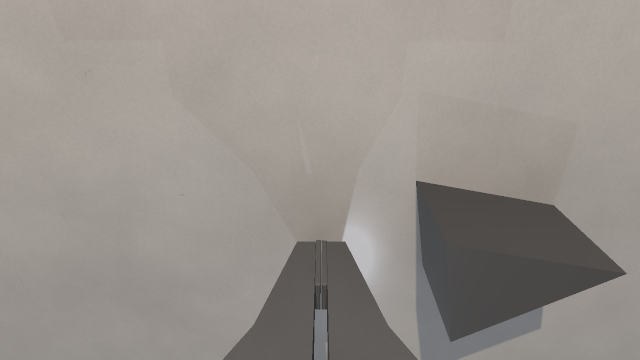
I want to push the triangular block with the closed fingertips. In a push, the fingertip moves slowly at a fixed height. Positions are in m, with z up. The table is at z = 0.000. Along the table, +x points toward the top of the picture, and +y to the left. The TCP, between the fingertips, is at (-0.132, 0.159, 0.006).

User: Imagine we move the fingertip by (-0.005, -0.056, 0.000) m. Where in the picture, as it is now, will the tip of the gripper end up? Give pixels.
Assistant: (476, 262)

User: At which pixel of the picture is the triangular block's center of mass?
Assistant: (481, 249)

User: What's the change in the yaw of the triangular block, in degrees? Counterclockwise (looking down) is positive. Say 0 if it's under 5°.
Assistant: 56
